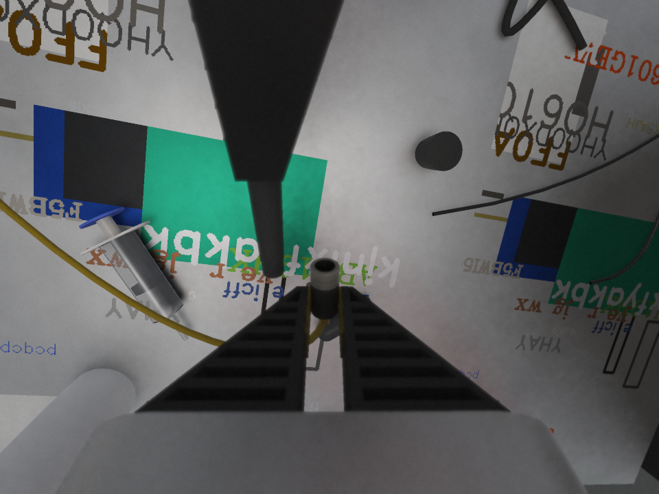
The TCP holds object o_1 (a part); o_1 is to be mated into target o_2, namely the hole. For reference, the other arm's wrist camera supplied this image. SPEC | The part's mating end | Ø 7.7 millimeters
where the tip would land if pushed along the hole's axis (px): (273, 272)
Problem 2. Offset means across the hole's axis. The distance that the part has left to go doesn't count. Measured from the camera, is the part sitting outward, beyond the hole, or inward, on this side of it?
Inward
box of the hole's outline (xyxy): [314, 259, 335, 272]
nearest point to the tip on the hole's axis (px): (324, 265)
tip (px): (273, 272)
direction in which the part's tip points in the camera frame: [-0.02, 0.84, 0.55]
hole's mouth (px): (324, 265)
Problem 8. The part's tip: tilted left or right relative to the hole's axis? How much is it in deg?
0 degrees
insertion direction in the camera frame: [-0.02, 0.84, 0.55]
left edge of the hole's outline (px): (314, 266)
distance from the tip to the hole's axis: 19.2 mm
